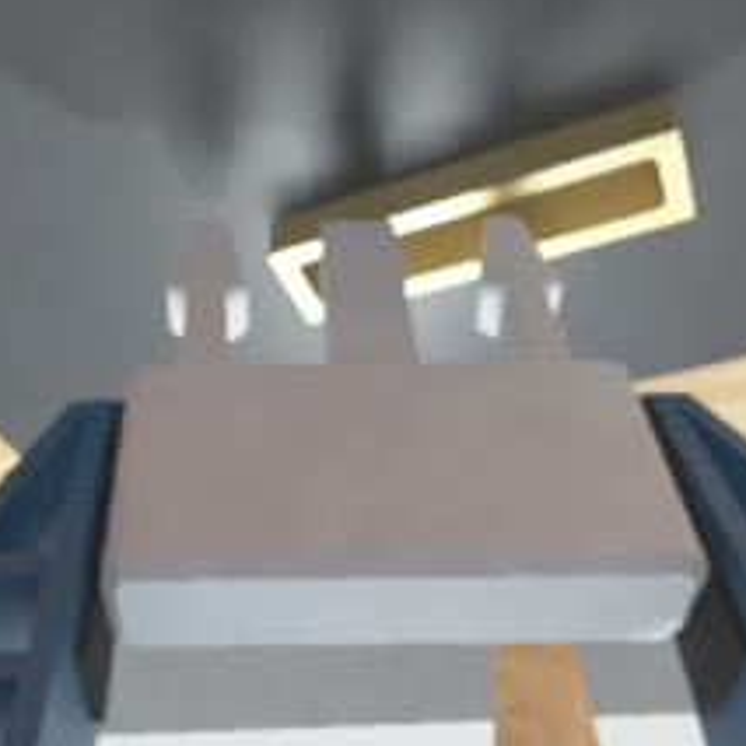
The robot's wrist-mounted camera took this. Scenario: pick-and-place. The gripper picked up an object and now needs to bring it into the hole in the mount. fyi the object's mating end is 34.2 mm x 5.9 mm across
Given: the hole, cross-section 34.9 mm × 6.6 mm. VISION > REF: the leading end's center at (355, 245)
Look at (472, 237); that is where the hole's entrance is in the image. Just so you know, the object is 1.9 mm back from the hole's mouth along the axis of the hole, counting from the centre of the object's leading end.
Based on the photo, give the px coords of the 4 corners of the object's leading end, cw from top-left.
(192, 220), (521, 215), (512, 269), (196, 273)

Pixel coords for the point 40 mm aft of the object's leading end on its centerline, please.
(397, 580)

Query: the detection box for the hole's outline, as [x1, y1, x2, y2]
[294, 154, 669, 306]

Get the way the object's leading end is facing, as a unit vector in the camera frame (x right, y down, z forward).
[0.00, -0.68, 0.73]

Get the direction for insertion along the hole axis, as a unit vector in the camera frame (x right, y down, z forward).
[0.06, -0.81, 0.59]

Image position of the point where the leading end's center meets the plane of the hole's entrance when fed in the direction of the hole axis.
(355, 231)

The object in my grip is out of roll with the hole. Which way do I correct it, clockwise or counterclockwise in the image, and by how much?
Counterclockwise, by 25°.

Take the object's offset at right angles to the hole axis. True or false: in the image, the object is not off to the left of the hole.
False

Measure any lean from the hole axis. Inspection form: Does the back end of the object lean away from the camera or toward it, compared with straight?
The back end leans 10° toward the camera.

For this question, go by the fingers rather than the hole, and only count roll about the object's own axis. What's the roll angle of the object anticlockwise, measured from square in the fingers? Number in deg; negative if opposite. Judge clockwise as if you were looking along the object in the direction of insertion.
0

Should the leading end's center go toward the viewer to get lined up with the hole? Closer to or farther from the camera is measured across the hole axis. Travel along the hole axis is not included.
no

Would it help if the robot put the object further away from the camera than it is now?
Yes

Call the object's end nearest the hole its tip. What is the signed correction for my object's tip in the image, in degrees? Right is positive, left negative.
5°
